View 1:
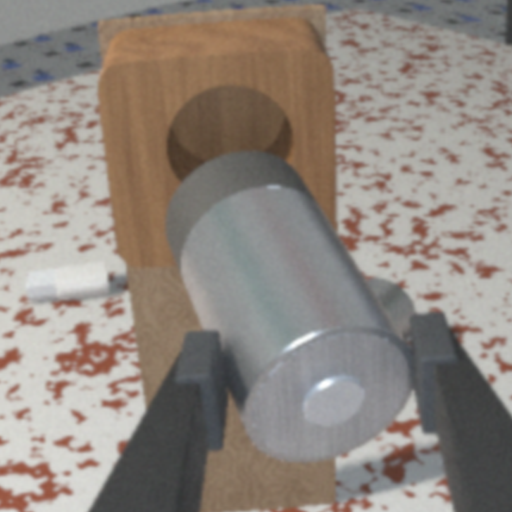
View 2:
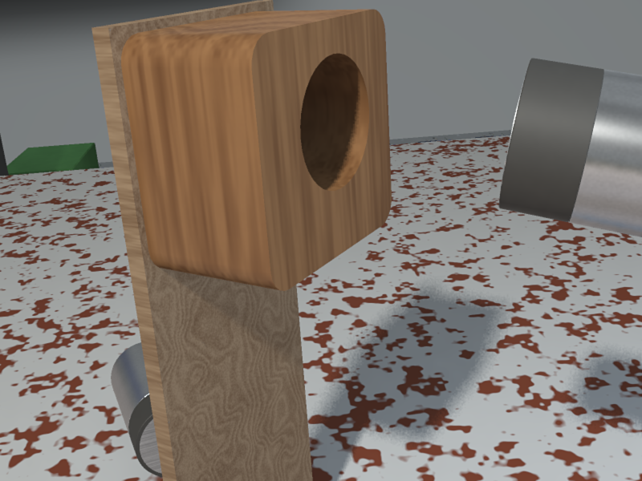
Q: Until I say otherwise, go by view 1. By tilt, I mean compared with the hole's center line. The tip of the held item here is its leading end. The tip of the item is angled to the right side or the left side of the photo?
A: It is angled to the left side.
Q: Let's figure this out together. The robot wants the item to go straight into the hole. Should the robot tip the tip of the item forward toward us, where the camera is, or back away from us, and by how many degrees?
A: Back away from us, 11 degrees.
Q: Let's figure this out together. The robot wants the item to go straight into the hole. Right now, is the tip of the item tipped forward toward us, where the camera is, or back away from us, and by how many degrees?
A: Forward toward us, 11 degrees.
